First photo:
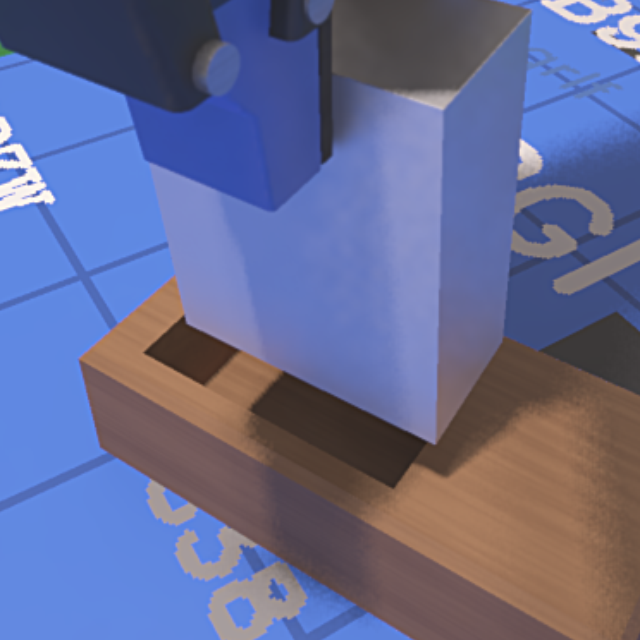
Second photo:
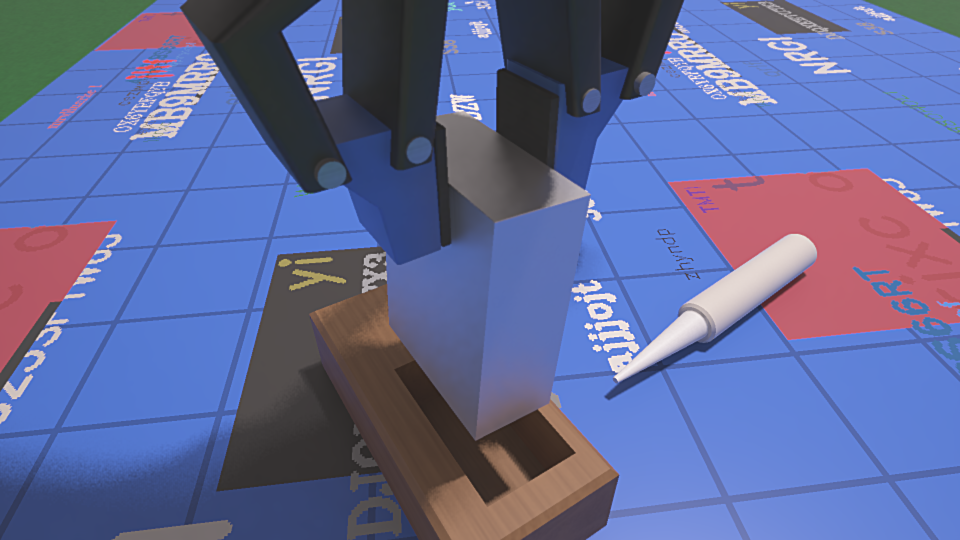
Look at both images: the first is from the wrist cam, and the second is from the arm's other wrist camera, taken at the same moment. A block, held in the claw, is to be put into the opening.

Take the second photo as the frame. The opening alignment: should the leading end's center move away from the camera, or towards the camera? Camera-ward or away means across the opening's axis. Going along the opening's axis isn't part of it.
Towards
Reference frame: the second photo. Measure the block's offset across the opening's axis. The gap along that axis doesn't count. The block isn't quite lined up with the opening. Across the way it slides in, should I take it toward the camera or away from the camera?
toward
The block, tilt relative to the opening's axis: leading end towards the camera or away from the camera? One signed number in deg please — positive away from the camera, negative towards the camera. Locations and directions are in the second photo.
-2
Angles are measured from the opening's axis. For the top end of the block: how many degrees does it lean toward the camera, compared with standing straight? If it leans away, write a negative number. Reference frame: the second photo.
-2°
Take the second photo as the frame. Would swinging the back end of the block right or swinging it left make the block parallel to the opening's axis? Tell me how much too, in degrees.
Left, 4 degrees
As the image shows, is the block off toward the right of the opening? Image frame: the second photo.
No
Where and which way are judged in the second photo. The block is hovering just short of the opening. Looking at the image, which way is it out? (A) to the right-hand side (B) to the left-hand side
B
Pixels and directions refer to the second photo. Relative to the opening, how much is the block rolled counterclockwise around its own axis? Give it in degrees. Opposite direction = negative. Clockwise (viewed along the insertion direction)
1
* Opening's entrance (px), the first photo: (306, 364)
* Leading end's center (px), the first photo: (341, 332)
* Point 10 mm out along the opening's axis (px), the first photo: (305, 323)
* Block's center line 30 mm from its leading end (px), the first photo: (330, 192)
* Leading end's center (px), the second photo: (464, 361)
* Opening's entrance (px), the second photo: (478, 408)
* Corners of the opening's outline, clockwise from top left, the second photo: (394, 369), (472, 334), (576, 453), (487, 507)
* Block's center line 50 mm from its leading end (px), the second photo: (474, 198)
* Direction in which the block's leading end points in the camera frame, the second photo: [-0.07, 0.80, 0.59]
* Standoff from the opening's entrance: 11.9 mm
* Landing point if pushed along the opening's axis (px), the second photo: (465, 390)
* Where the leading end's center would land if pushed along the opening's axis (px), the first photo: (341, 382)
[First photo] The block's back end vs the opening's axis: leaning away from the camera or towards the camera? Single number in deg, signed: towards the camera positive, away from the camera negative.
3
